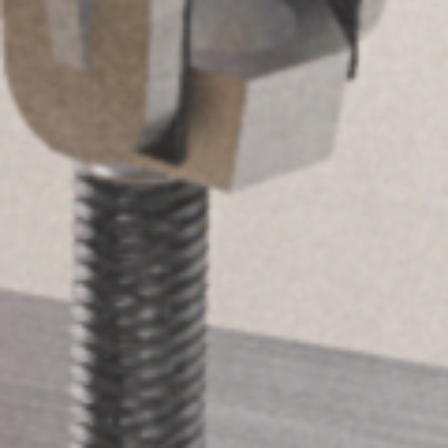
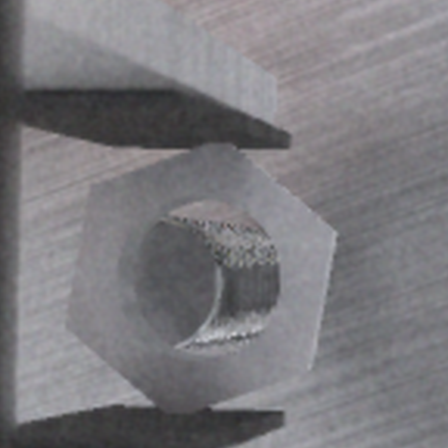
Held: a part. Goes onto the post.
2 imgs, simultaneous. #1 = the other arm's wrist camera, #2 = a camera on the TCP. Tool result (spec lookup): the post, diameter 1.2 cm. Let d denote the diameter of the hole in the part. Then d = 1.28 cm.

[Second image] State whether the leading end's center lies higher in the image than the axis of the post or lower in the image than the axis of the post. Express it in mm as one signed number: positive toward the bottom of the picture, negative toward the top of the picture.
-0.5
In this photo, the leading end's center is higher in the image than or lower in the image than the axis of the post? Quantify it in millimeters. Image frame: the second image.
0.5 mm higher
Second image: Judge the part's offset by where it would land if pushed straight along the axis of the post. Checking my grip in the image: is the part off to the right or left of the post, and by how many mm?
Right, 5.7 mm
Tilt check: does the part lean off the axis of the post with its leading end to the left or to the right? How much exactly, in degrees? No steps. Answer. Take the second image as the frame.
8° left
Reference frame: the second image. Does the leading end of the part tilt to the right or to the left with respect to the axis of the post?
left
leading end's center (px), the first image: [201, 125]
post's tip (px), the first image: [141, 146]
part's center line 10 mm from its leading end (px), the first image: [217, 16]
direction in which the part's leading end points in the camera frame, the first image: [-0.09, 0.88, 0.47]
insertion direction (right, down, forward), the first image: [0.01, 0.93, 0.38]
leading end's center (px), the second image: [210, 278]
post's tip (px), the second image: [154, 285]
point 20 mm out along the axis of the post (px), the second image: [85, 284]
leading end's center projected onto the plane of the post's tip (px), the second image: [219, 278]
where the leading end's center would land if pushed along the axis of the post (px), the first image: [200, 163]
